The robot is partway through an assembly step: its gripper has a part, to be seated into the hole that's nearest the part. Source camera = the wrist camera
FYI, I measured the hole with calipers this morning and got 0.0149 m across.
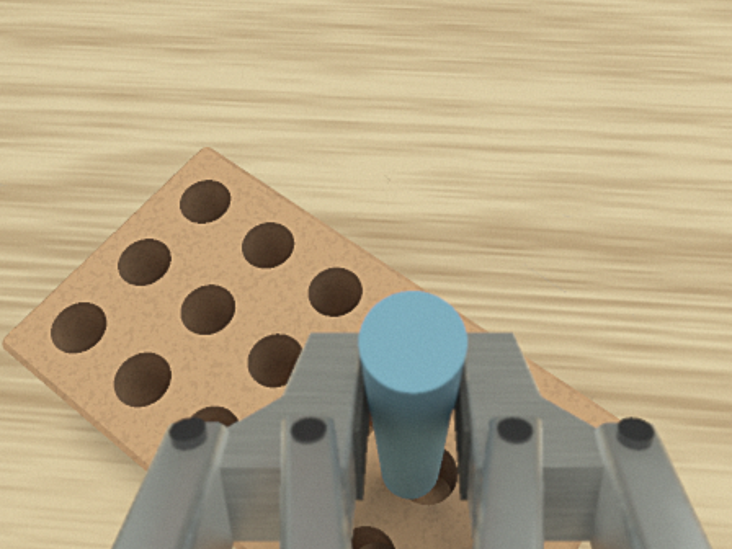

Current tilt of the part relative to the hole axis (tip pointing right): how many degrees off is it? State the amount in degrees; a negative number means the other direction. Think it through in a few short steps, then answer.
Tip at (409, 469)
50 mm back along its center line: (411, 415)
If it were straight, that would be at (403, 414)
The difference has a component of 7.6 px right
At about 5.77 px/mm, that's 7.6 / 5.77 = 1.3 mm
Its tail end leans asin(1.3 / 50) = 1° that way, so its tip points left
Final answer: -1
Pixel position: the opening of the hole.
(427, 473)
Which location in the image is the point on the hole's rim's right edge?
(457, 473)
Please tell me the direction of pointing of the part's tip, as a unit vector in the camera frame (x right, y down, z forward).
[-0.01, 0.41, 0.91]
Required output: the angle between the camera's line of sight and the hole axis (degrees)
10
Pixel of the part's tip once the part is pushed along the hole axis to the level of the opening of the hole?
(410, 472)
